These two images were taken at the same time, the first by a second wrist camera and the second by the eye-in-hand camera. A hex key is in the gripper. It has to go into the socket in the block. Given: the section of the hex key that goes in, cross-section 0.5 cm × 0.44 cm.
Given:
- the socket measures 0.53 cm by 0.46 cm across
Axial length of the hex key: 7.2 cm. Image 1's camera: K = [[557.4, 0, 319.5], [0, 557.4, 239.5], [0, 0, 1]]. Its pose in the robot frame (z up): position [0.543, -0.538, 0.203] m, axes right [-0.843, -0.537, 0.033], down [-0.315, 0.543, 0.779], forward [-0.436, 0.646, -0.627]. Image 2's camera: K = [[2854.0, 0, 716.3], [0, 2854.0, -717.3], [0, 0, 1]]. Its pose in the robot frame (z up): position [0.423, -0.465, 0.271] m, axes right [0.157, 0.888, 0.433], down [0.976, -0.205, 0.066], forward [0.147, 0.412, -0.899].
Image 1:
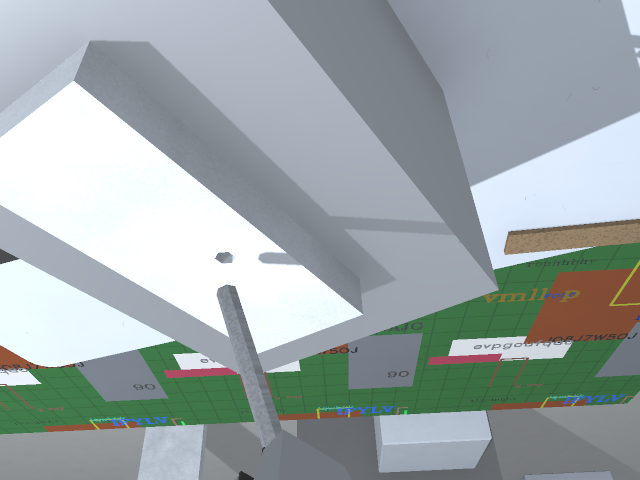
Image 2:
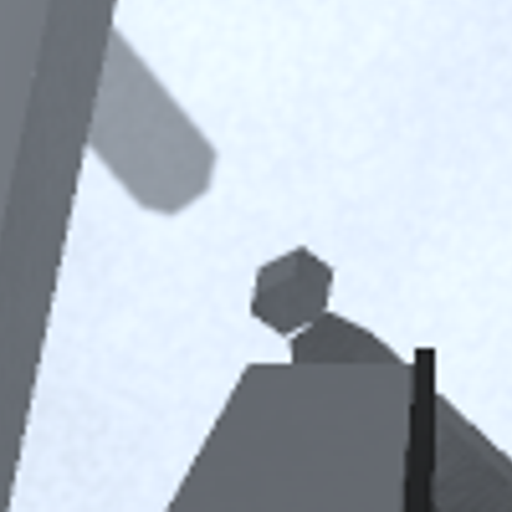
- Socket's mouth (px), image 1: (225, 257)
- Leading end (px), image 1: (225, 289)
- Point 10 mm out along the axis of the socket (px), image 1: (222, 290)
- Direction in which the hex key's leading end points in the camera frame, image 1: [-0.35, -0.77, 0.53]
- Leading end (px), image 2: (330, 358)
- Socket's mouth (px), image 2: (292, 291)
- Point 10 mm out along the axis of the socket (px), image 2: (347, 362)
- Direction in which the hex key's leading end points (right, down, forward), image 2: [-0.26, 0.21, 0.94]
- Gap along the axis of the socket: 10 mm
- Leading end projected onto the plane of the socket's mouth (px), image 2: (276, 288)
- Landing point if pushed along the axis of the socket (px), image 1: (228, 256)
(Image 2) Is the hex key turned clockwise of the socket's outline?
No.
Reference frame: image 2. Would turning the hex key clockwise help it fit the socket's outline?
Yes.
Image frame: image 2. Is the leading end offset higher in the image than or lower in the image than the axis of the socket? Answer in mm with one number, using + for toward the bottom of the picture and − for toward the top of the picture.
0
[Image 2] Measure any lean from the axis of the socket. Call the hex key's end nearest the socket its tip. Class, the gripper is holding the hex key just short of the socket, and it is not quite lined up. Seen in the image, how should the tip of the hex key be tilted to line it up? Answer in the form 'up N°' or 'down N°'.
up 16°
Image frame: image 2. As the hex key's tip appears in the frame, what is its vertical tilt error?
Tip tilted down
